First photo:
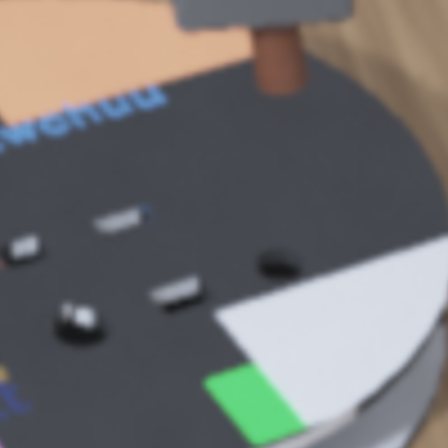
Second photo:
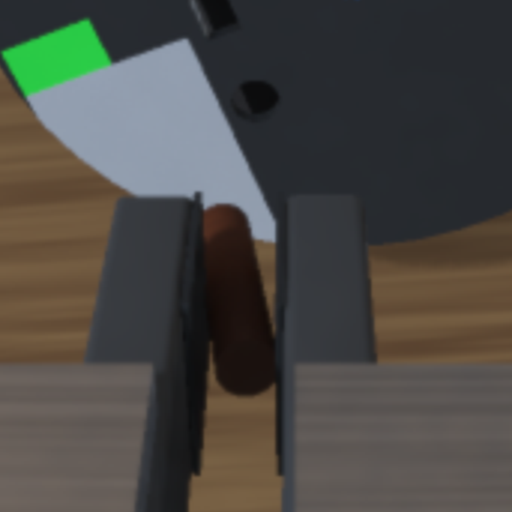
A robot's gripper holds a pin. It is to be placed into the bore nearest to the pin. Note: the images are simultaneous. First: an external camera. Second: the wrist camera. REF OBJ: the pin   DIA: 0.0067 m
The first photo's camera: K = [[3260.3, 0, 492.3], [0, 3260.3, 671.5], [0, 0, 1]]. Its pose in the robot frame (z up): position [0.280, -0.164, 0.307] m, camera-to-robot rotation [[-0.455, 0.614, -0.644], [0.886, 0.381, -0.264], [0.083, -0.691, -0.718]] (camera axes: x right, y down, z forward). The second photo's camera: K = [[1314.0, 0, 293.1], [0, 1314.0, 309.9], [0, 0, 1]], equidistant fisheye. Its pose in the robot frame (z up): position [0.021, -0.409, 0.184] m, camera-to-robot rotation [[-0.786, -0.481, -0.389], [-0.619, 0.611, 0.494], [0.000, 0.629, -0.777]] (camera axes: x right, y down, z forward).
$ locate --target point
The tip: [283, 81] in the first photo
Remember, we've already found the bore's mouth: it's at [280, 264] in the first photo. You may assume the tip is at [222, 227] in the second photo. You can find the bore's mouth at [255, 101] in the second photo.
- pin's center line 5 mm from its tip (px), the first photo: [277, 47]
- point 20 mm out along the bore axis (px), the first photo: [285, 148]
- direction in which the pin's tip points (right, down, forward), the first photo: [0.11, 0.75, 0.65]
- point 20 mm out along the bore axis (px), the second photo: [251, 176]
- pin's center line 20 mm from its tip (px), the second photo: [236, 306]
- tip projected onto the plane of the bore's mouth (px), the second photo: [233, 93]
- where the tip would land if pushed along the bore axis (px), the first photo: [274, 280]
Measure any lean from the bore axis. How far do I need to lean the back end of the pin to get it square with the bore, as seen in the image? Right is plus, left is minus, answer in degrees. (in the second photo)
-6°
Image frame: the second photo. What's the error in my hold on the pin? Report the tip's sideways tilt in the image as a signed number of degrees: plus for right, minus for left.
-6°
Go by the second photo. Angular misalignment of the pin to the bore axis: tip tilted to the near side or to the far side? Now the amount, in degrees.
10 degrees to the far side
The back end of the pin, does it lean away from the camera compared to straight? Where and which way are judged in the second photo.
No
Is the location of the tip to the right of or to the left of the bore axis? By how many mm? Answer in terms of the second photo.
3.3 mm left
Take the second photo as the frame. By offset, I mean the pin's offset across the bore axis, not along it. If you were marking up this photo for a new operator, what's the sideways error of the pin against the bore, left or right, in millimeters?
Left, 3.3 mm
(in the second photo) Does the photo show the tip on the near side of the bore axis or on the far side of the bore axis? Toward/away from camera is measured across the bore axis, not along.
near side
